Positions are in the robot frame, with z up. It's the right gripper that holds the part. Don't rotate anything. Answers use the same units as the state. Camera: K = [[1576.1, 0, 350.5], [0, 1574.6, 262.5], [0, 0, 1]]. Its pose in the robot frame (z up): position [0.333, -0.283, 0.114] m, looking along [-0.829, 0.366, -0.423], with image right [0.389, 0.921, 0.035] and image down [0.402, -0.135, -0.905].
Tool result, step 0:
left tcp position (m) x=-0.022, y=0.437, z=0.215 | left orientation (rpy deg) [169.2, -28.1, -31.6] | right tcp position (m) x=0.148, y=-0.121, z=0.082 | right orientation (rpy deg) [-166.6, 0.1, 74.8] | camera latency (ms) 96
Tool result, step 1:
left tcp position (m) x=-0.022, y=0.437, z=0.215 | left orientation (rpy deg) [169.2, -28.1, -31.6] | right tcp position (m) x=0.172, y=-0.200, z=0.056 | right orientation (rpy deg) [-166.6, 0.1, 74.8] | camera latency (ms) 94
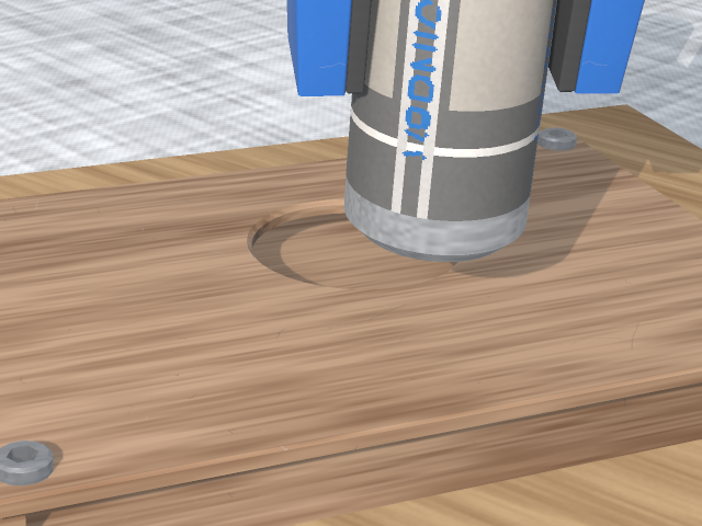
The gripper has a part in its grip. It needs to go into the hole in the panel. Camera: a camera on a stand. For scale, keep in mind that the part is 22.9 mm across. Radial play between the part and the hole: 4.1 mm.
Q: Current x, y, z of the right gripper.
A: x=0.172, y=-0.200, z=0.056
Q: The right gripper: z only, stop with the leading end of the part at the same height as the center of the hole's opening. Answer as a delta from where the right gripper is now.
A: x=0.000, y=0.000, z=-0.017
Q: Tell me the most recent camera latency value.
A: 94 ms
